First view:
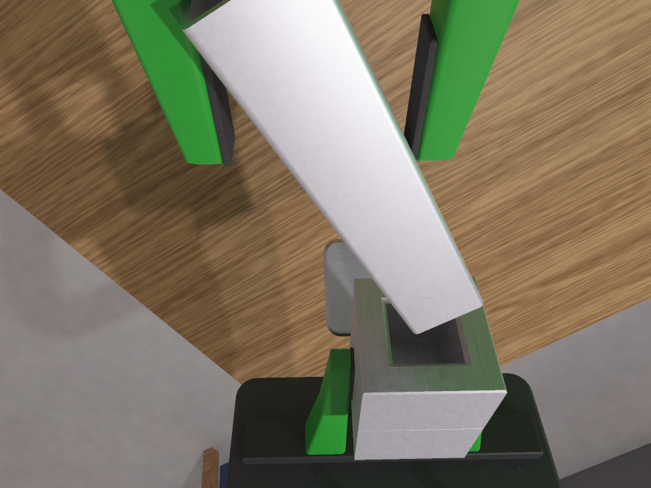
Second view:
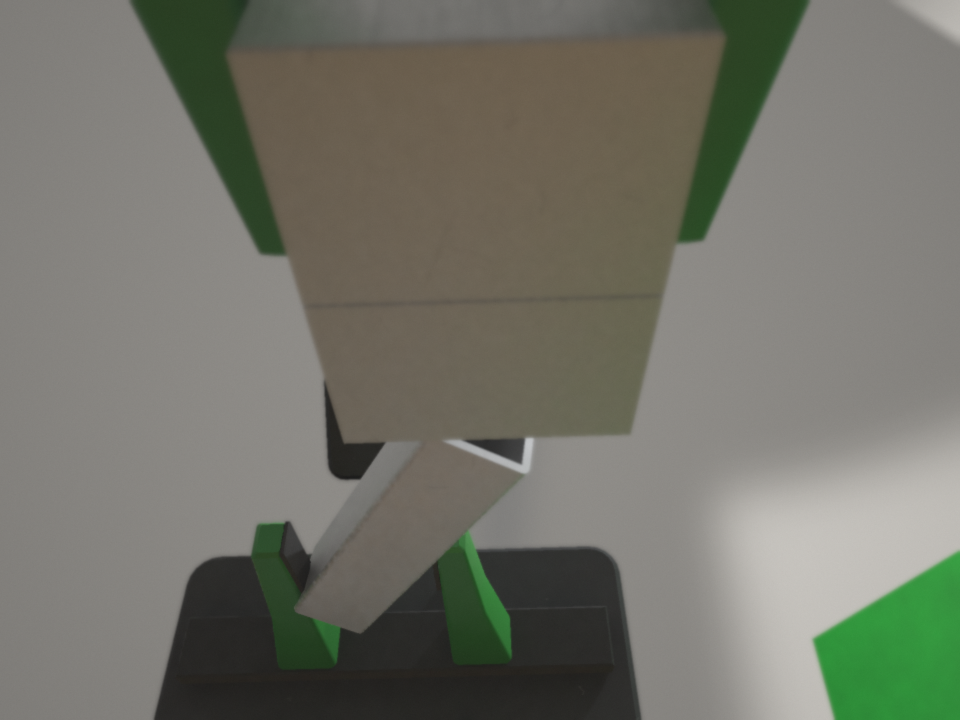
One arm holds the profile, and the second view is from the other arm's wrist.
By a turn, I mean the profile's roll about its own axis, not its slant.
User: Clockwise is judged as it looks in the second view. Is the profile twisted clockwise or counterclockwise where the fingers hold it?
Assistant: Clockwise
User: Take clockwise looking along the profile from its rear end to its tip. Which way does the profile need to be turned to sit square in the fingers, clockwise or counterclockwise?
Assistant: Clockwise
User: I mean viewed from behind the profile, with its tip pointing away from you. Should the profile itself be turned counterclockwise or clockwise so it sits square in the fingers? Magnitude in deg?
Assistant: Clockwise, 11°
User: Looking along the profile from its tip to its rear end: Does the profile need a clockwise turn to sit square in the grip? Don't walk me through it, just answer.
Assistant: No
